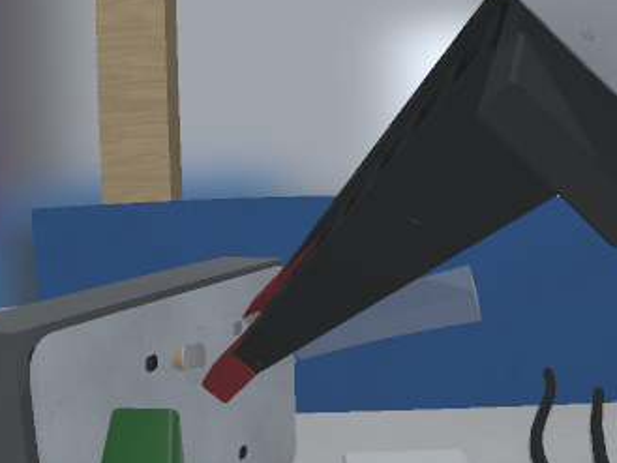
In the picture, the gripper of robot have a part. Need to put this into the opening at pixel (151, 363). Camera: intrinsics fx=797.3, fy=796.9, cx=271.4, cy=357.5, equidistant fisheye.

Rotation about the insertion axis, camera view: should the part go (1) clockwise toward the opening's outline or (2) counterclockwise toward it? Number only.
1
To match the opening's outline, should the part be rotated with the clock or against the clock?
with
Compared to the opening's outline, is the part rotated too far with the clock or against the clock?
against
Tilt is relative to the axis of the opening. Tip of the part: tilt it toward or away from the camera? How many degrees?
Away, 6°
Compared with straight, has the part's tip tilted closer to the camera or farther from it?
Closer to the camera.
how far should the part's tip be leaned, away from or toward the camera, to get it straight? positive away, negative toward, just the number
+6°
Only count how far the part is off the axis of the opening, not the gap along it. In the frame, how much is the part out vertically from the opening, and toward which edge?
1 mm, toward the top edge
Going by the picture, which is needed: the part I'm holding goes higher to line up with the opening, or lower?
lower
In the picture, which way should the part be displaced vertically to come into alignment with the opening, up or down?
Down
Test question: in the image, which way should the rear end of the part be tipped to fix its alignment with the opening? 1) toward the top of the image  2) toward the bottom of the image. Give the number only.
2
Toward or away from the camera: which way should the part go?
Away from the camera
